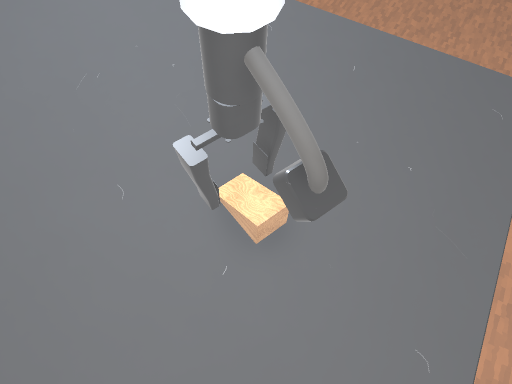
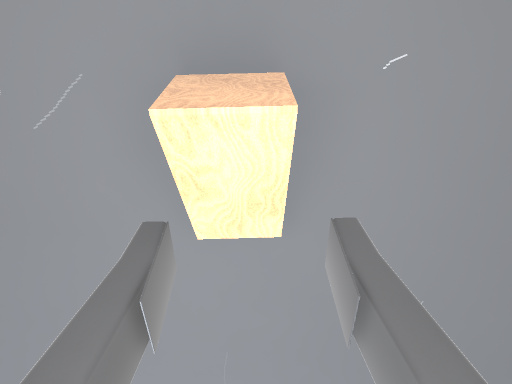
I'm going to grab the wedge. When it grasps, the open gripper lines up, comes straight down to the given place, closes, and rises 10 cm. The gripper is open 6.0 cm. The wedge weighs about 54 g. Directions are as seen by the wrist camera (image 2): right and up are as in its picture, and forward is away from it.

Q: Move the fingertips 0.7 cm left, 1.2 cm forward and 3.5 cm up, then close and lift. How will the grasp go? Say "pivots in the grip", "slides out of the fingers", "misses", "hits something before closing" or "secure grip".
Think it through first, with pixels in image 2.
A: Open fingertips: [163, 157] and [305, 155]
Their height above the table: 1.2 cm
Way in: clear.
The fingers overlap it by 2.3 cm from their tips.
Width at the pads: 4.3 cm
Once gripped, the pads press on it head-on.
Weight: about 54 g
Center of mass: [232, 155], 0.2 cm horizontally from the middle of where it's gripped
The pads can hold that.
Answer: secure grip
